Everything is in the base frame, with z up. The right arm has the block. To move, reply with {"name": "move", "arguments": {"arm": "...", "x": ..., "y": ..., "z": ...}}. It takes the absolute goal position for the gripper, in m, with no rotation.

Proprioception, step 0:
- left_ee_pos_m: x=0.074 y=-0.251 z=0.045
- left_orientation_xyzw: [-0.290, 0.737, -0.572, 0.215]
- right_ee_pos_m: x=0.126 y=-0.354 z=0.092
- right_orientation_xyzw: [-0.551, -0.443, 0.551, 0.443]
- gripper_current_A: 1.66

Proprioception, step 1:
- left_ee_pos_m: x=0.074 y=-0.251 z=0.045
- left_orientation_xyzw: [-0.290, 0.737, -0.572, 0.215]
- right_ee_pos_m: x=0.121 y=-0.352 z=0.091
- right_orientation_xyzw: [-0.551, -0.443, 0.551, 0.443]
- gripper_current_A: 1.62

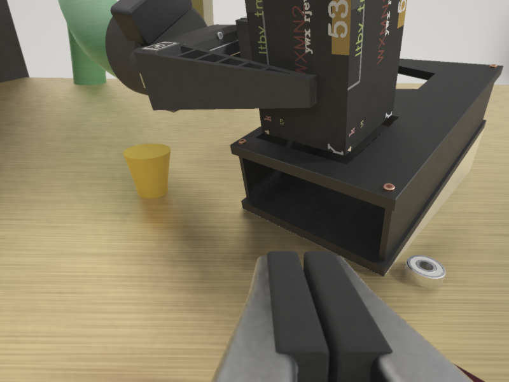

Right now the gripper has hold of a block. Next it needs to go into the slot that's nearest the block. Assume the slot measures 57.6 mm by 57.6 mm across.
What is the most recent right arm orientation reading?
[-0.551, -0.443, 0.551, 0.443]
